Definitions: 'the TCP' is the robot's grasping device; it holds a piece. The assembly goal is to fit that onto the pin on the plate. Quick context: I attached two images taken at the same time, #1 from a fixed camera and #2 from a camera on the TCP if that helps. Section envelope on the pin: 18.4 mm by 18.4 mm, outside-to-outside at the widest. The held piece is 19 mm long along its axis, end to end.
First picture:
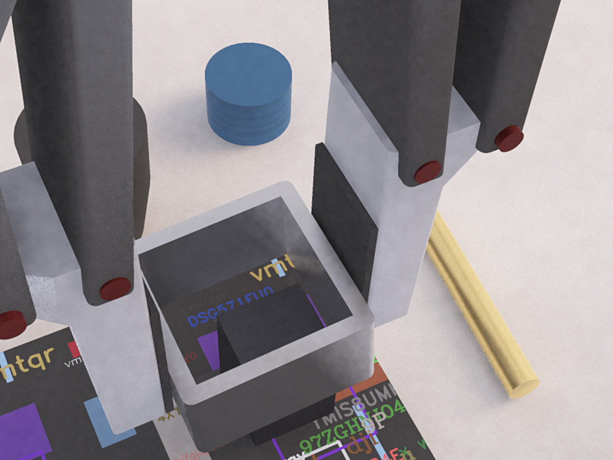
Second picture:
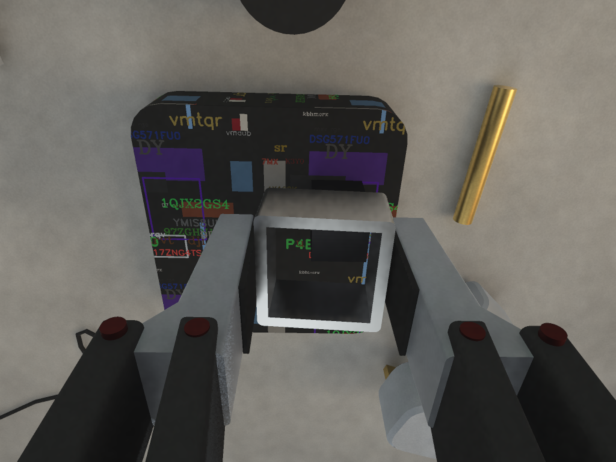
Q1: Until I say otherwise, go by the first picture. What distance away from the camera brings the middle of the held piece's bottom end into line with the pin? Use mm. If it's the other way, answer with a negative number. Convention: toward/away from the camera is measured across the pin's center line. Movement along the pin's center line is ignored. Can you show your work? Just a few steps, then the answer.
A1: The first picture: leading end at [250, 339], pin at [277, 334]
The second picture: leading end at [322, 243], pin at [340, 238]
Let g be the gap along the axis, d the offset away from the first picture's camera, and s the offset to the right in the first picture
s ≈ -5.3 mm
In the first picture it looks -1.0 mm out along the axis: 0.5 g + 0.87 d + 0.02 s = -1.0
In the second picture it looks 0.7 mm out along the axis: 0.52 g - 0.68 d + 0.51 s = 0.7
Solving: g = 3.0 mm, d = -2.7 mm
=> 2.7
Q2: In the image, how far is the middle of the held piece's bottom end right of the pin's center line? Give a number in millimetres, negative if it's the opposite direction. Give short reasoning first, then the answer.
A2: Leading end at [250, 339], pin at [277, 334]
Gap along the axis ≈ 2.9 mm
Pushed straight on, it lands at [250, 346]
Its miss has a component of 27.1 px left
Scale that way ≈ 5.12 px/mm
Offset = 27.1 / 5.12 = 5.3 mm
=> -5.3
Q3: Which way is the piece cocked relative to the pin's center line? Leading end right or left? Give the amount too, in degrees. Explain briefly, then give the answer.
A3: Leading end at [250, 339]
10 mm back along its center line: [245, 312]
If it were straight, that would be at [249, 312]
The difference has a component of 4.0 px left
At about 5.42 px/mm, that's 4.0 / 5.42 = 0.7 mm
Its back end leans asin(0.7 / 10) = 4° that way, so its leading end points right
=> right, 4 deg
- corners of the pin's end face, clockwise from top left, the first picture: [216, 315], [299, 282], [340, 354], [254, 390]
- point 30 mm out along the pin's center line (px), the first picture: [279, 247]
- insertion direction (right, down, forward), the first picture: [-0.03, 0.58, 0.81]
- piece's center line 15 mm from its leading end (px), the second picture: [321, 269]
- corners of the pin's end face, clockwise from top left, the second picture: [313, 211], [372, 213], [366, 262], [311, 261]
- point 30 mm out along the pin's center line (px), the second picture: [350, 298]
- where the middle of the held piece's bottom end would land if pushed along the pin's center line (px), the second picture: [322, 238]
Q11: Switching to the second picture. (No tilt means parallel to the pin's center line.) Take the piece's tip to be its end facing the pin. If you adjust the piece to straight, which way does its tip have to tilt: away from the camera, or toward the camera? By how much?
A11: Toward the camera, 3 degrees
